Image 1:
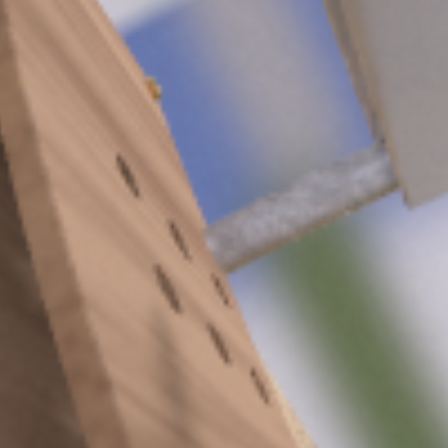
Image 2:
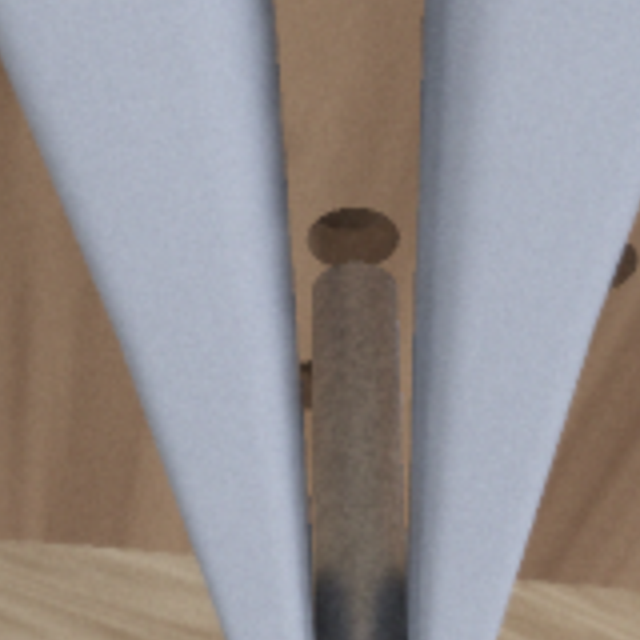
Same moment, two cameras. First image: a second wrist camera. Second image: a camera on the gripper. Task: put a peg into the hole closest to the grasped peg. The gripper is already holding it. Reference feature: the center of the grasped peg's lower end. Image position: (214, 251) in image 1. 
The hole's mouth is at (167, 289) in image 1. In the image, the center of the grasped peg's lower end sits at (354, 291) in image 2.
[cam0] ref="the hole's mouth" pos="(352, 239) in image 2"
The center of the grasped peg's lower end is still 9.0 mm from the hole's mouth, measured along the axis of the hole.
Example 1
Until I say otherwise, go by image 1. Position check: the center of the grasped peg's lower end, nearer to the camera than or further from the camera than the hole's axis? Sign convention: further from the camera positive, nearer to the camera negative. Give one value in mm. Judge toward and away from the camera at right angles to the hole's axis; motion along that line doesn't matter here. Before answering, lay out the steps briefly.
Image 1: tip at (214, 251), hole at (167, 289)
Image 2: tip at (354, 291), hole at (352, 239)
Let g be the gap along the axis, d the offset away from image 1's camera, and s the offset downward in image 1
s ≈ -1.7 mm
In image 1 it looks 8.0 mm out along the axis: 0.98 g + 0.18 d = 8.0
In image 2 it looks 4.0 mm out along the axis: 0.78 g + 0.59 d + 0.22 s = 4.0
Solving: g = 9.0 mm, d = -4.5 mm
Final answer: -4.5
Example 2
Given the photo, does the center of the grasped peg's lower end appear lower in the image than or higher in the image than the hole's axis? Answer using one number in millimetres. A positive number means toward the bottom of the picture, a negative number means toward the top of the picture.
-1.7
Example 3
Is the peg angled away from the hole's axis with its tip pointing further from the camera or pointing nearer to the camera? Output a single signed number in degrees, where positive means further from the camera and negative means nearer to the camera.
0
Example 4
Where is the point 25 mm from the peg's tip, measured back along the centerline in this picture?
(378, 169)
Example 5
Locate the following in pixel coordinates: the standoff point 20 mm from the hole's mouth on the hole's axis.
(293, 225)
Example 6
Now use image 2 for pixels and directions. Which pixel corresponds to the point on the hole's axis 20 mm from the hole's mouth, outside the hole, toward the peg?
(356, 439)
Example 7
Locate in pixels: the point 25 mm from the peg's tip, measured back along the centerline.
(359, 560)
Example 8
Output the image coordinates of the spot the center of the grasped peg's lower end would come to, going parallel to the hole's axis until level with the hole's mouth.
(352, 201)
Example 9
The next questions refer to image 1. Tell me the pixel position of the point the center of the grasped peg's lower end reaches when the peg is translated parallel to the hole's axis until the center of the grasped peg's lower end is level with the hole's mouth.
(157, 281)
